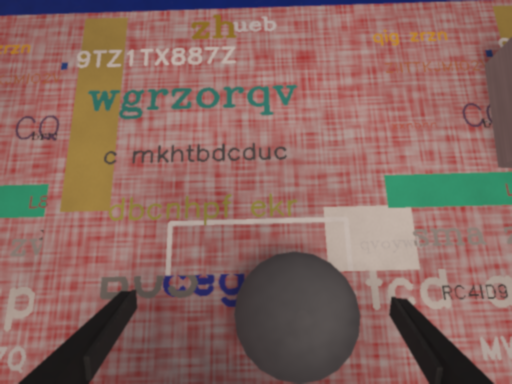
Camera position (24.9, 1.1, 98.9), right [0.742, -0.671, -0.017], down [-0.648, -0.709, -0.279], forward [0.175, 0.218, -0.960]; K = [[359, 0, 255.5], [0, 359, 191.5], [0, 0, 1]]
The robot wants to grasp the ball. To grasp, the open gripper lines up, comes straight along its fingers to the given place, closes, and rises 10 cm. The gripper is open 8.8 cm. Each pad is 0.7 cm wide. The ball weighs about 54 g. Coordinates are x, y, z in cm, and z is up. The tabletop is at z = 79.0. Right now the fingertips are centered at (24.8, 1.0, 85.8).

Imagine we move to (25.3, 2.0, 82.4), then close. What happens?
It slips out as the fingers close.

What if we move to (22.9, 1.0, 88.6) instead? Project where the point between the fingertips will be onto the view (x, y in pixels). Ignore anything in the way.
(209, 353)

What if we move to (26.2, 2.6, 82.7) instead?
(261, 250)
